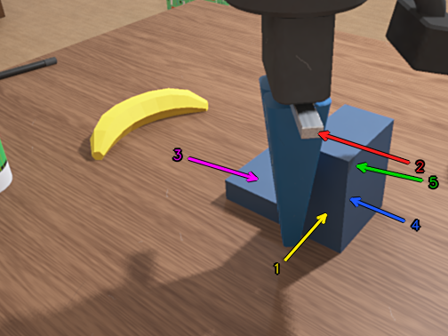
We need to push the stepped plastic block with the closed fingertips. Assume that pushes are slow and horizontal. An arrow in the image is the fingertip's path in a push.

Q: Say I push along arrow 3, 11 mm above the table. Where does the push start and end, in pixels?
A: From [189, 158] to [255, 178]

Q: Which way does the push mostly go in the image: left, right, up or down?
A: right

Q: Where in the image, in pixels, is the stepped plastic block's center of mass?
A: [324, 179]

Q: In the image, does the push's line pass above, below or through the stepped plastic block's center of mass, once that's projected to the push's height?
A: Through it

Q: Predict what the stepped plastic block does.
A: It slides along with almost no turn.
